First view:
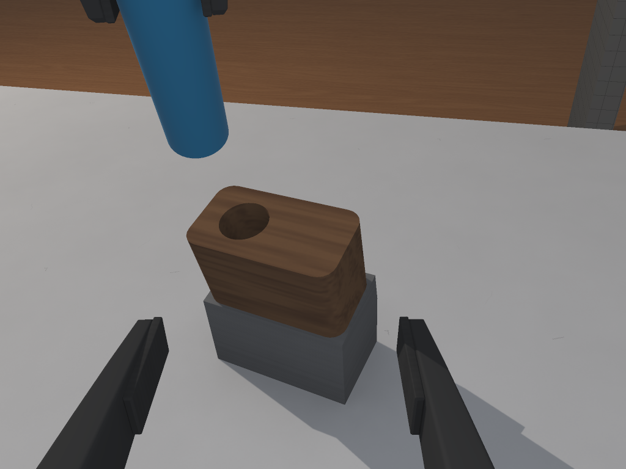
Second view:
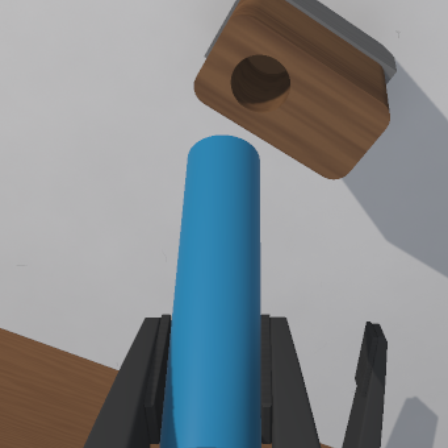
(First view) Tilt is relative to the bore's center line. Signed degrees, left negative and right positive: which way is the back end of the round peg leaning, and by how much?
+3.1°

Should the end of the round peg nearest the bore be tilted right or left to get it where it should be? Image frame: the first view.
right

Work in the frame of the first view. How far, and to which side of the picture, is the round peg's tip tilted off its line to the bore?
3.1° to the left

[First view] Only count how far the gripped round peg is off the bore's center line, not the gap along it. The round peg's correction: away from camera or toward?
Away from the camera.

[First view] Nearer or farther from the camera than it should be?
nearer

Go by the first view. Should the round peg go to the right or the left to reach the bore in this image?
The right

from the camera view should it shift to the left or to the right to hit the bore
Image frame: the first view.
to the right

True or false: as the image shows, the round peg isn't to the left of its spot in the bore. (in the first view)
False

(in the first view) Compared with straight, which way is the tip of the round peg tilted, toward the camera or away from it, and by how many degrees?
Away from the camera, 19.0°

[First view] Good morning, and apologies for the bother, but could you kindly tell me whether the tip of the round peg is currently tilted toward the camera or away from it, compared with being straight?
Away
